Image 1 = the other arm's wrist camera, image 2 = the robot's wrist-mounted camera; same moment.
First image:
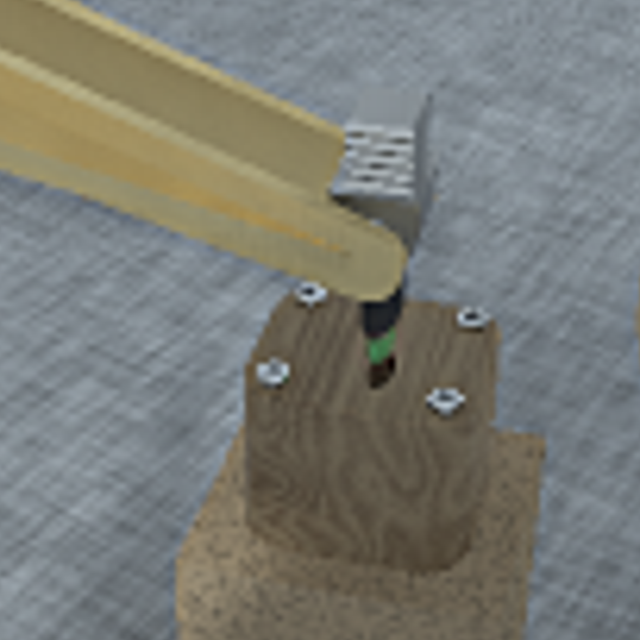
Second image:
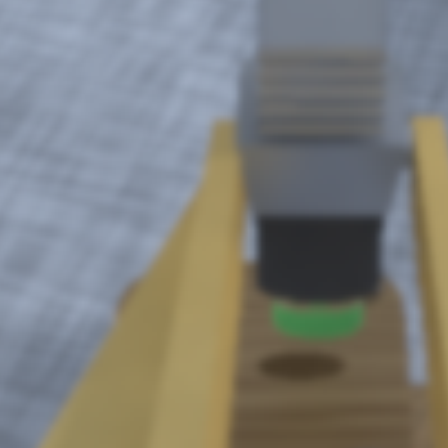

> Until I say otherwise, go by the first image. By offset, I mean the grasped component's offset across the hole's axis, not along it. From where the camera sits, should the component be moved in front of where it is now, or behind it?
behind
